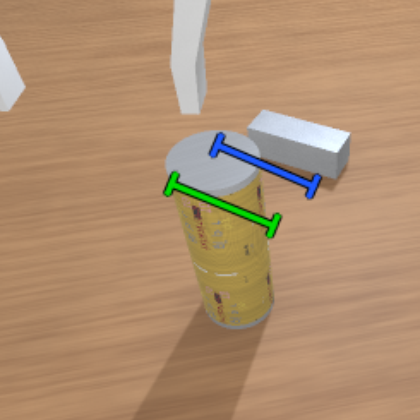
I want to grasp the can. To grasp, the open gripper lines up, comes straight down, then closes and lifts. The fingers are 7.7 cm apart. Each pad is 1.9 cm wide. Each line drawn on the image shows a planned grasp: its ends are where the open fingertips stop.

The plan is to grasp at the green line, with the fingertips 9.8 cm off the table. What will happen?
It's held firmly, and lifts cleanly.
